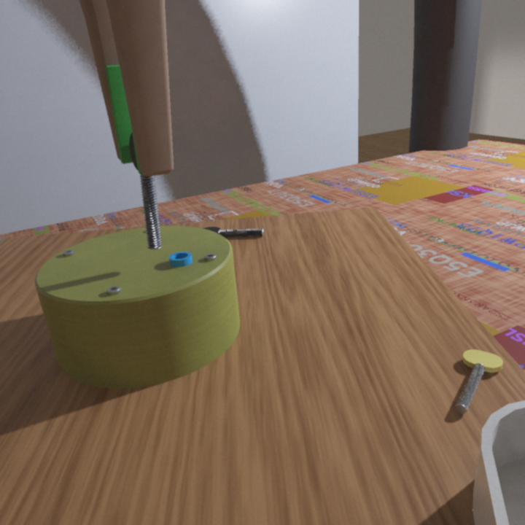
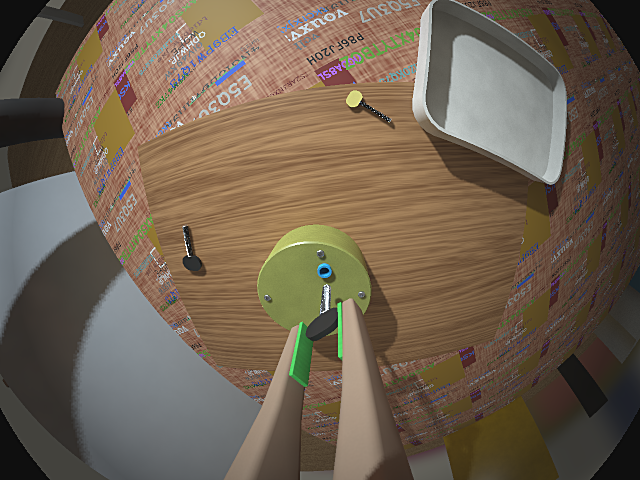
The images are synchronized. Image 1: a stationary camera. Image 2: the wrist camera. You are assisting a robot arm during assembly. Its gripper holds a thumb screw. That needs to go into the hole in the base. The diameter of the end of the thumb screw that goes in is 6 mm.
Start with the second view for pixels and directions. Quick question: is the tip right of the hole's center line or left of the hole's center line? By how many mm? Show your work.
Tip at [326, 288], hole at [324, 271]
Gap along the axis ≈ 5.0 mm
Pushed straight in, it lands at [327, 284]
Its miss has a component of 3.5 px right
Scale that way ≈ 1.47 px/mm
Offset = 3.5 / 1.47 = 2.4 mm
Answer: 2.4 mm right

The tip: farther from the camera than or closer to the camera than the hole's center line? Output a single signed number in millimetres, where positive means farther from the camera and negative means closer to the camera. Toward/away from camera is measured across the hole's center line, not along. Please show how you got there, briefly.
The second view: tip at [326, 288], hole at [324, 271]
The first view: tip at [154, 247], hole at [180, 255]
Let g be the gap along the axis, d the offset away from the second view's camera, and s the offset to the right in the second view
s ≈ 2.4 mm
In the second view it looks 10.8 mm out along the axis: 0.48 g + 0.88 d - 0.01 s = 10.8
In the first view it looks 5.0 mm out along the axis: 0.93 g + 0.13 d - 0.34 s = 5.0
Solving: g = 4.9 mm, d = 9.6 mm
Answer: +9.6

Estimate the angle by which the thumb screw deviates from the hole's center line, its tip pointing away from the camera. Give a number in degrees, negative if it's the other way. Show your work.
Tip at [326, 288]
30 mm back along its center line: [324, 314]
If it were straight, that would be at [325, 316]
The difference has a component of 2.6 px closer to the camera
At about 1.36 px/mm, that's 2.6 / 1.36 = 1.9 mm
Its tail end leans asin(1.9 / 30) = 4° that way, so its tip points farther from the camera
Answer: +4
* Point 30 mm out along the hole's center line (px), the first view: [169, 186]
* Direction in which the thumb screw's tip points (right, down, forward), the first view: [0.01, 0.92, 0.39]
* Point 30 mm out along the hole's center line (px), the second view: [322, 297]
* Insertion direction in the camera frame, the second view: [0.06, -0.35, 0.93]
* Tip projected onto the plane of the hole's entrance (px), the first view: [156, 258]
